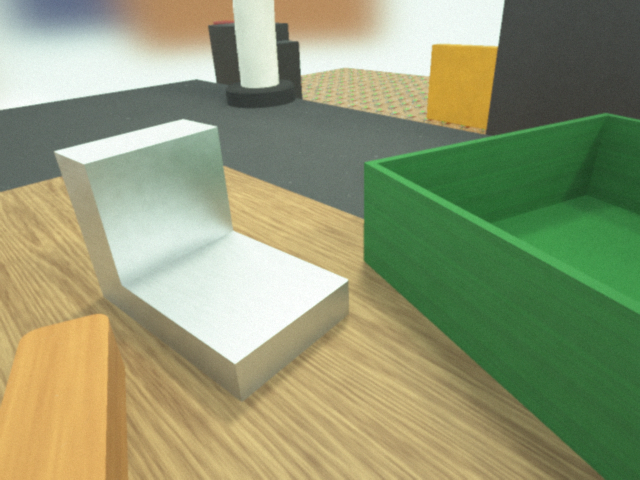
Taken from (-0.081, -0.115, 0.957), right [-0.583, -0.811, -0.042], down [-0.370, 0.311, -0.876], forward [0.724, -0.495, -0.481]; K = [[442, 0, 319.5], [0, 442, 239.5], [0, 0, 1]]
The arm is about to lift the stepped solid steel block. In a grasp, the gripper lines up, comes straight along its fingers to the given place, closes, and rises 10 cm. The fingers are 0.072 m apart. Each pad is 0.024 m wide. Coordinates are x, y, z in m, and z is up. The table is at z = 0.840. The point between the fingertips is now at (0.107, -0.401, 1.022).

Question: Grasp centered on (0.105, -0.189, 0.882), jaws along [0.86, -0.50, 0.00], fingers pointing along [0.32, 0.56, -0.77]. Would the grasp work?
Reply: No
